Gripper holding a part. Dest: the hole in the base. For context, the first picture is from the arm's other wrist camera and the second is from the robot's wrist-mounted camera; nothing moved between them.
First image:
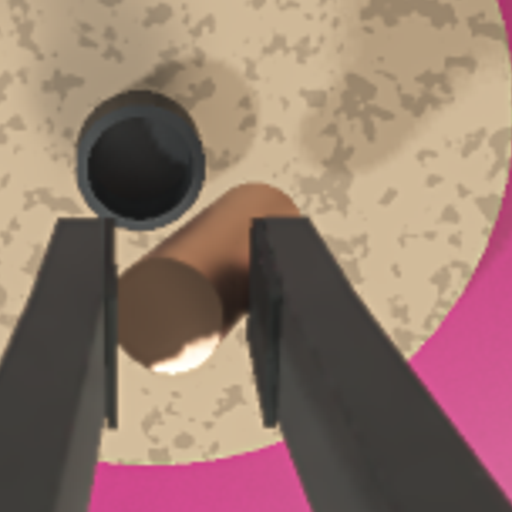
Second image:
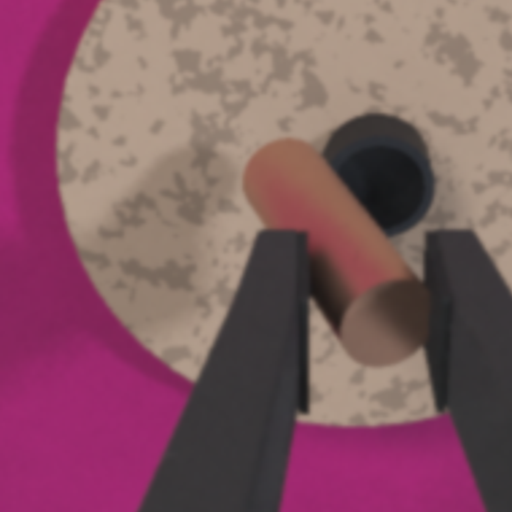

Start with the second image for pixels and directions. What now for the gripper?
Swing the part's back end 18 degrees left and 4 degrees towards the camera, pivoting on its tip. Move the part 0.0134 m right and 0.0064 m away from the camera. Then guide it straight in.
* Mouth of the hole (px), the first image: [140, 169]
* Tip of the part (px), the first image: [255, 230]
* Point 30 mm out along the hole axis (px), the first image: [146, 236]
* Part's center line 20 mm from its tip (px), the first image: [213, 269]
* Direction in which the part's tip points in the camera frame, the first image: [0.34, -0.27, 0.90]
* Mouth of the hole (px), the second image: [379, 188]
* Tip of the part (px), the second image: [283, 177]
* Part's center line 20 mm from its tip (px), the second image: [333, 246]
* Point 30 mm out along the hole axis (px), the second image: [392, 287]
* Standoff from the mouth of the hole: 0.0085 m
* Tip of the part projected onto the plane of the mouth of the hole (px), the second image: [283, 153]
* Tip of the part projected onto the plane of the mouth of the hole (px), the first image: [249, 211]
